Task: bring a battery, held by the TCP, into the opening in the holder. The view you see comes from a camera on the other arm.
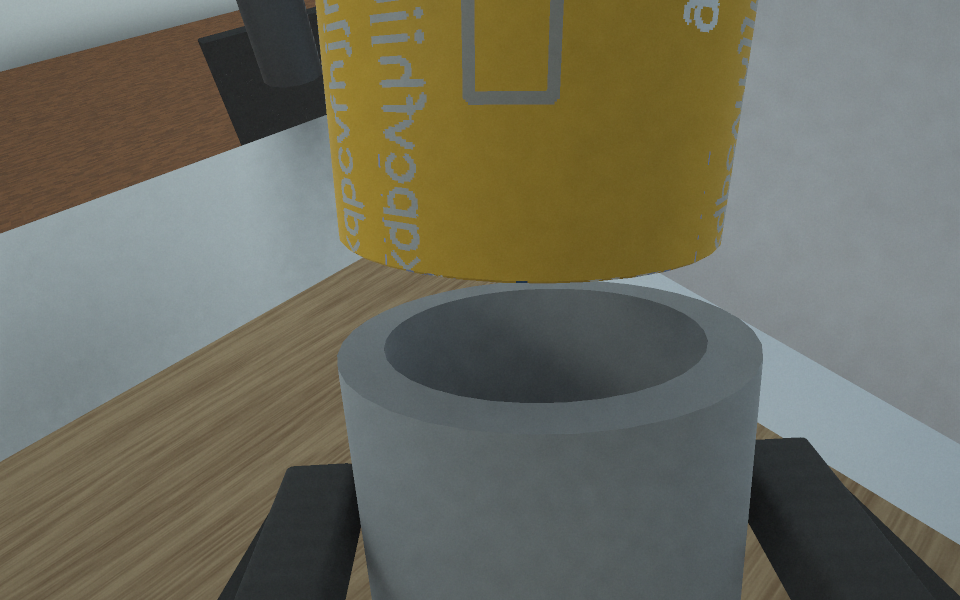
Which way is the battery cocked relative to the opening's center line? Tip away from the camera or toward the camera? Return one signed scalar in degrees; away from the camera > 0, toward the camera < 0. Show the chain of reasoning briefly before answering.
If it were straight, the battery would be seen about 81° from end-on
It's seen about 77° from end-on
Its rear end leans 81 - 77 = 4° toward the camera, so its tip points away from the camera
So: +4
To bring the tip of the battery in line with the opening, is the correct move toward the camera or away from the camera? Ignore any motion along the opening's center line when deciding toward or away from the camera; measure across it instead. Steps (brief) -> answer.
Tip at (525, 227), opening at (540, 330)
Gap along the axis ≈ 13.2 mm
Pushed straight in, it lands at (530, 361)
Its miss has a component of 30.6 px toward the camera
Scale that way ≈ 3.47 px/mm
Offset = 30.6 / 3.47 = 8.8 mm
So: away
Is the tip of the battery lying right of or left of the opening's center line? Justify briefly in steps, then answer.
Tip at (525, 227), opening at (540, 330)
Gap along the axis ≈ 13.2 mm
Pushed straight in, it lands at (530, 361)
Its miss has a component of 11.0 px left
Scale that way ≈ 9.51 px/mm
Offset = 11.0 / 9.51 = 1.2 mm
So: left
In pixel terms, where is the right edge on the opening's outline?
(700, 325)
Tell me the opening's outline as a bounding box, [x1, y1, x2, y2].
[384, 288, 707, 403]
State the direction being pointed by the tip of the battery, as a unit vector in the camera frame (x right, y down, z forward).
[0.01, 0.94, 0.35]
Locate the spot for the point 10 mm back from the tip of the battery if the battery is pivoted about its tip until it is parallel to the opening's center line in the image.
(520, 111)
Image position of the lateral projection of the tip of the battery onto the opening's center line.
(536, 213)
